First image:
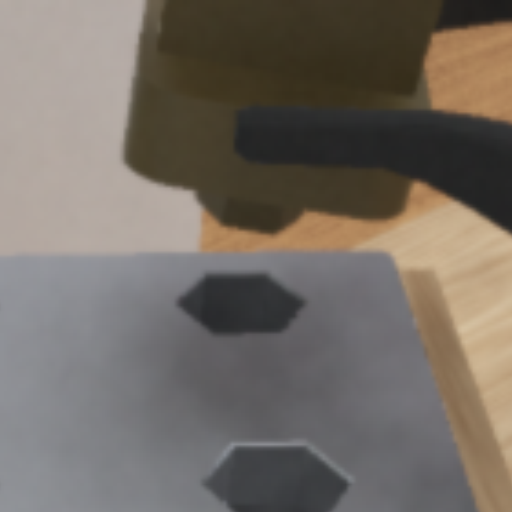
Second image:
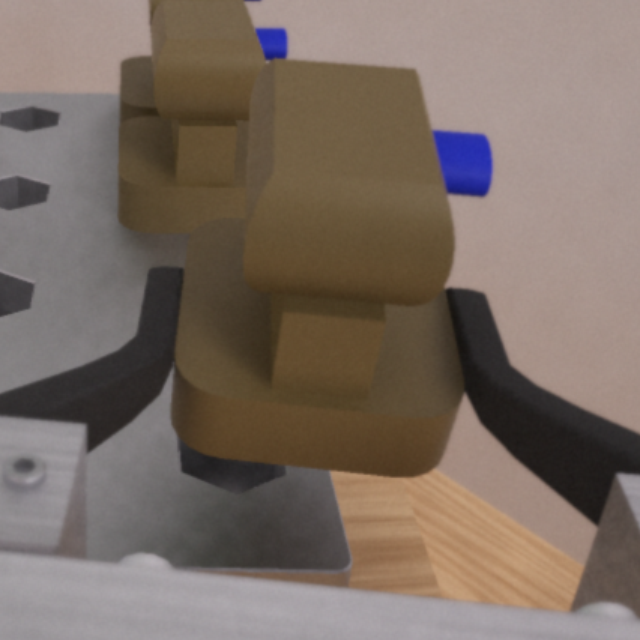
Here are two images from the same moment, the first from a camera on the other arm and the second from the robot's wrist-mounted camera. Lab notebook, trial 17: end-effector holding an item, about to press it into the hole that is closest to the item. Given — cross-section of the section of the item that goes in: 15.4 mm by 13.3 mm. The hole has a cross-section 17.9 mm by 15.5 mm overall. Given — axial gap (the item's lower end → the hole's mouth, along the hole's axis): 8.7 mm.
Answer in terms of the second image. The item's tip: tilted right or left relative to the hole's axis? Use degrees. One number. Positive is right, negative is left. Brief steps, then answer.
Tip at (295, 410)
30 mm back along its center line: (326, 246)
If it were straight, that would be at (318, 229)
The difference has a component of 8.5 px right
At about 7.89 px/mm, that's 8.5 / 7.89 = 1.1 mm
Its rear end leans asin(1.1 / 30) = 2° that way, so its tip points left
So: -2

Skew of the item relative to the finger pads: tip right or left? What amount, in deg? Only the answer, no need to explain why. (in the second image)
2° left

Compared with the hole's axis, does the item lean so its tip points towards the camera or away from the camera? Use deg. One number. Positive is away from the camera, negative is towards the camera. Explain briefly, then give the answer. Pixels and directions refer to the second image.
If it were straight, the item would be seen about 52° from end-on
It's seen about 45° from end-on
Its rear end leans 52 - 45 = 7° towards the camera, so its tip points away from the camera
So: 7

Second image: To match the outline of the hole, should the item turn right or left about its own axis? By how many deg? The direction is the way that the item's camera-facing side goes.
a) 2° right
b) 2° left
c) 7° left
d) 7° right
d
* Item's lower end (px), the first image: (248, 210)
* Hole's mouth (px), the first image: (241, 302)
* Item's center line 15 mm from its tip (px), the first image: (275, 97)
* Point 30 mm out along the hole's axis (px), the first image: (266, 74)
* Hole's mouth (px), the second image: (231, 450)
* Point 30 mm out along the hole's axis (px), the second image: (246, 281)
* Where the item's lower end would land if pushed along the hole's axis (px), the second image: (289, 455)
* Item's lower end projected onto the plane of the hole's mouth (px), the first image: (241, 270)
